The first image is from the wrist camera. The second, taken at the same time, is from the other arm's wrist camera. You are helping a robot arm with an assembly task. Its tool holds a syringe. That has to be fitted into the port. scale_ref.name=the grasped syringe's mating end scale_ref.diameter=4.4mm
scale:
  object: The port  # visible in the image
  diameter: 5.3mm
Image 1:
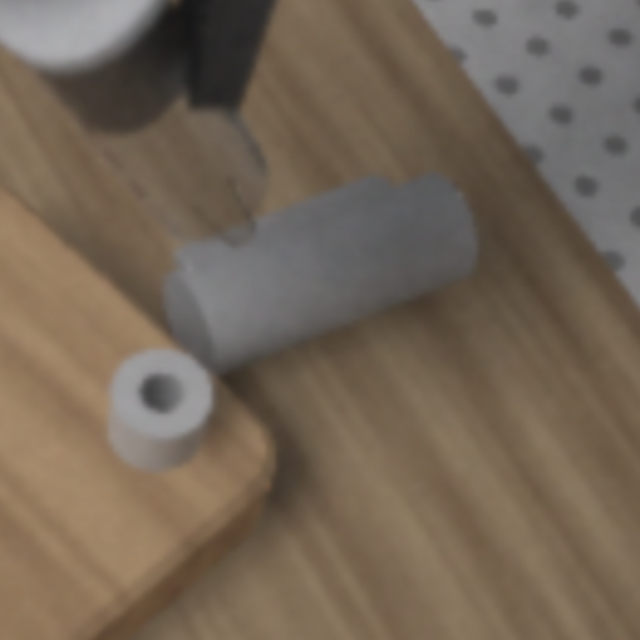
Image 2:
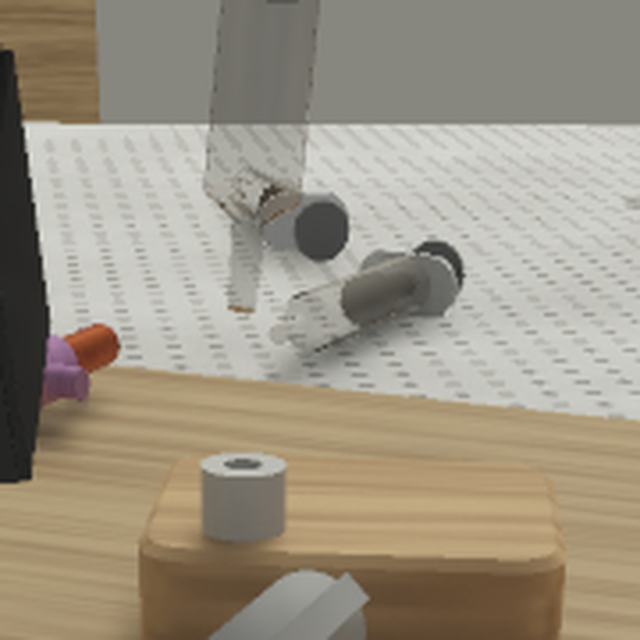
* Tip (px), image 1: [240, 231]
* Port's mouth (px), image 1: [161, 392]
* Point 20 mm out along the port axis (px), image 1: [176, 298]
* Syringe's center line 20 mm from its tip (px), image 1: [188, 159]
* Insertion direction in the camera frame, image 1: [-0.01, 0.40, 0.92]
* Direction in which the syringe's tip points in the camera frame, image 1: [0.36, 0.14, 0.92]
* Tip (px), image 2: [241, 309]
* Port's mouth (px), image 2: [243, 464]
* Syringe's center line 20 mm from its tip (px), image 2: [257, 143]
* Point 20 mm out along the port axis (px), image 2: [242, 310]
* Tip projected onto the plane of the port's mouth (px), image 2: [242, 485]
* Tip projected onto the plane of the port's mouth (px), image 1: [216, 341]

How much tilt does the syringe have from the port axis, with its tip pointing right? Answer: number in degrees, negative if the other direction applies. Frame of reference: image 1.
+18

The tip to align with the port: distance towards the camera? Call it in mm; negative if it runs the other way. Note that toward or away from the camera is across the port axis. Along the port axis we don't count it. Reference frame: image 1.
+8

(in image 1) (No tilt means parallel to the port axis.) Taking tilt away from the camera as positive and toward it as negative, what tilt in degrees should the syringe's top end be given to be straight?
+19°

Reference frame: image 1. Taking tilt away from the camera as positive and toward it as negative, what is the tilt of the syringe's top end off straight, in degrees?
-19°
